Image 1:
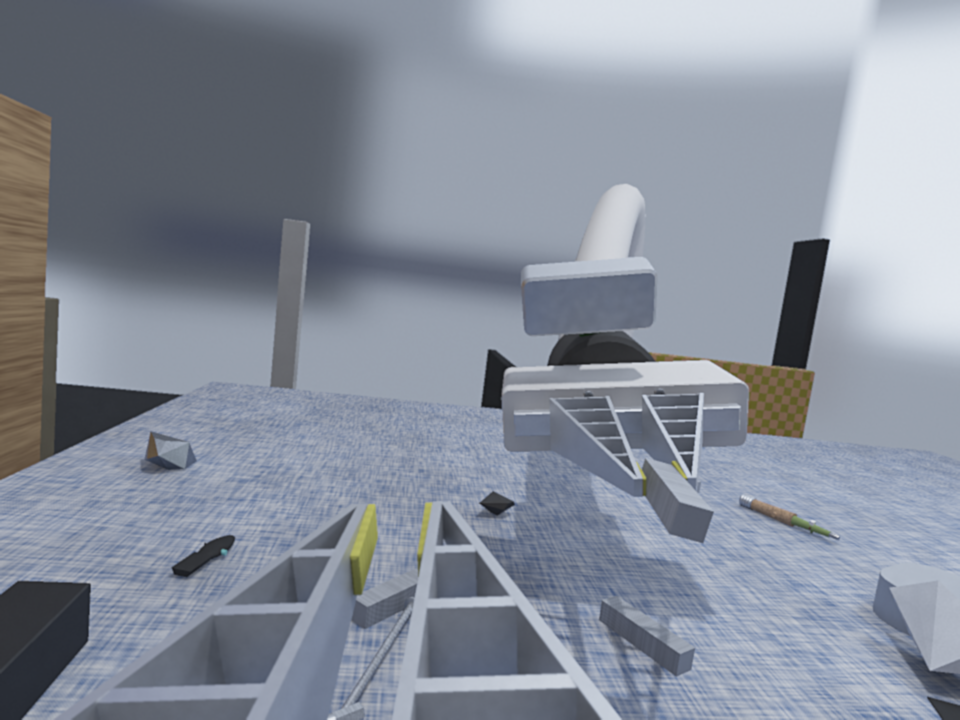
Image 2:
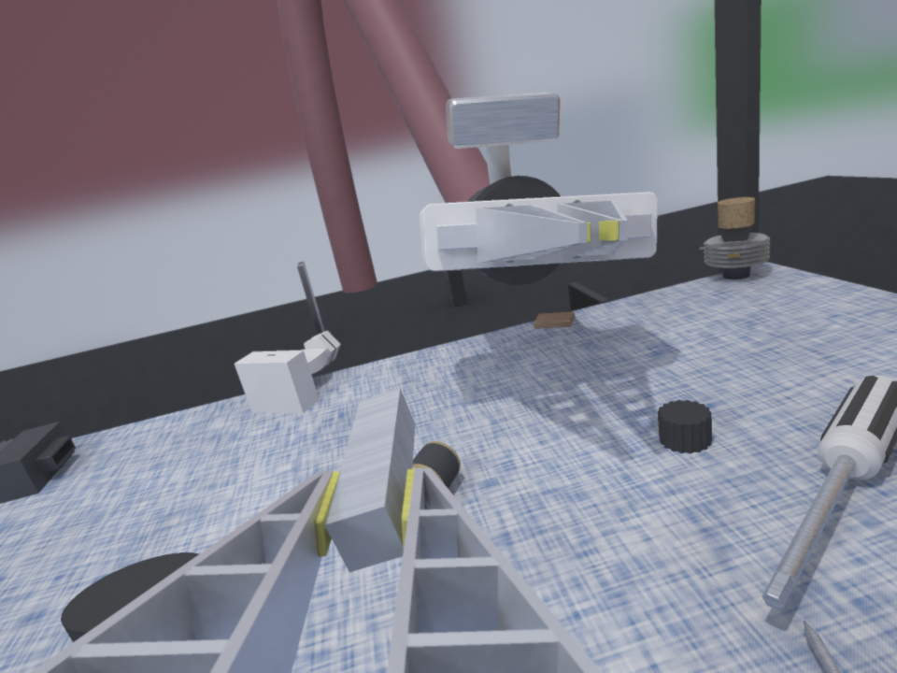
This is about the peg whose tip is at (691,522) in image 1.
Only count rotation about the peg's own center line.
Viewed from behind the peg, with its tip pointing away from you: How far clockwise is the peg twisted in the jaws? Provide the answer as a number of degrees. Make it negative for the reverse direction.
-17.7
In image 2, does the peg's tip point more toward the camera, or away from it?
away
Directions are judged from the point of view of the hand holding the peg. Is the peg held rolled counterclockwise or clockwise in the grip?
counterclockwise
